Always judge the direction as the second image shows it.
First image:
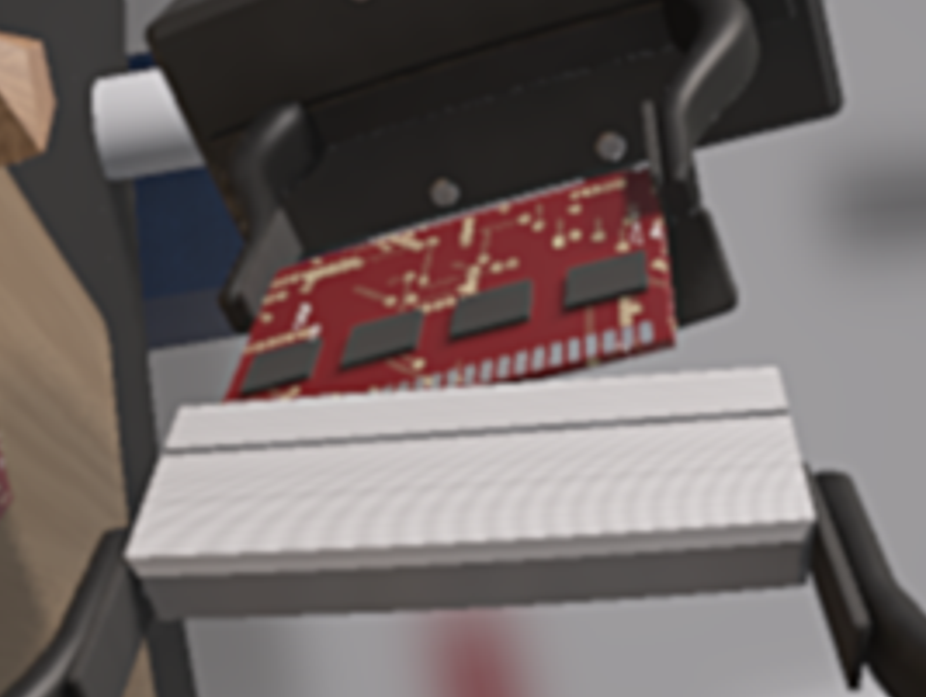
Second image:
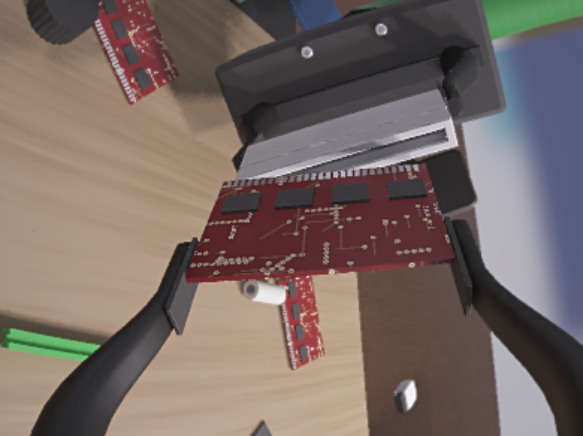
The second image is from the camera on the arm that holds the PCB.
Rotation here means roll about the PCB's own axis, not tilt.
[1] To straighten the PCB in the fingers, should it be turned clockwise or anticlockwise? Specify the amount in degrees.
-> 0 deg
